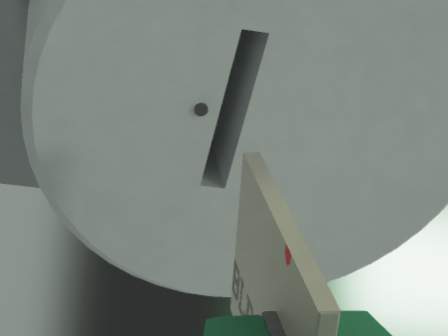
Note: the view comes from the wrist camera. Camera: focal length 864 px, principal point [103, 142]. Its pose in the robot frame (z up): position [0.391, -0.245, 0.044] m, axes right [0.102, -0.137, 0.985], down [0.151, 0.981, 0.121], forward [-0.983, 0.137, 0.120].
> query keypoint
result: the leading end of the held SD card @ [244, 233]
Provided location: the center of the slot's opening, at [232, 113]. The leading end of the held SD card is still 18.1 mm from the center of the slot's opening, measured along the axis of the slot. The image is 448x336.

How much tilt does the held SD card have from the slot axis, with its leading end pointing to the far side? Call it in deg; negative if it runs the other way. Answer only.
3.1

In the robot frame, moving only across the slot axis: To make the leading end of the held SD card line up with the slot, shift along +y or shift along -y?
-y

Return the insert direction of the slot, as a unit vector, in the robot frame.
[-0.93, -0.38, 0.00]

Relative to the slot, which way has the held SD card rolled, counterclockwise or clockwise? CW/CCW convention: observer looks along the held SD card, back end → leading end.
Counterclockwise

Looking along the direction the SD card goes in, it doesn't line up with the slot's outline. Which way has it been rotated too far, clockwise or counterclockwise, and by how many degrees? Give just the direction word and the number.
counterclockwise 9.2

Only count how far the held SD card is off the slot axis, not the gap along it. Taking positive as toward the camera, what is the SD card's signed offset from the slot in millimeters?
-7 mm

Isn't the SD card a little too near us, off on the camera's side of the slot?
No

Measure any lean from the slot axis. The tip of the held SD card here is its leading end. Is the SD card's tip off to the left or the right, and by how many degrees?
The left, 3.0°

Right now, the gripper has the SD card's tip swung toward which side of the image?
Left

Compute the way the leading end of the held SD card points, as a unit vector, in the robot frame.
[-0.95, -0.31, -0.02]

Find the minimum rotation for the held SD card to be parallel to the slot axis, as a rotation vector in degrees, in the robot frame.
[0, 1, 4]

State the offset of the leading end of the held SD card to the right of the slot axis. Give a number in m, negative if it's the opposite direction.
-0.004
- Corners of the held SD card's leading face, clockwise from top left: [242, 151], [259, 151], [245, 306], [230, 307]
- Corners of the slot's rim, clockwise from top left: [241, 29], [269, 33], [224, 188], [200, 185]
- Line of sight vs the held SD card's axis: 35.4°
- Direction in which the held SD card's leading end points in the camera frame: [-0.07, -0.45, 0.89]
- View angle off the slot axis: 30.8°
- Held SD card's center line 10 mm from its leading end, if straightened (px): [259, 282]
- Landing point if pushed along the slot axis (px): [221, 160]
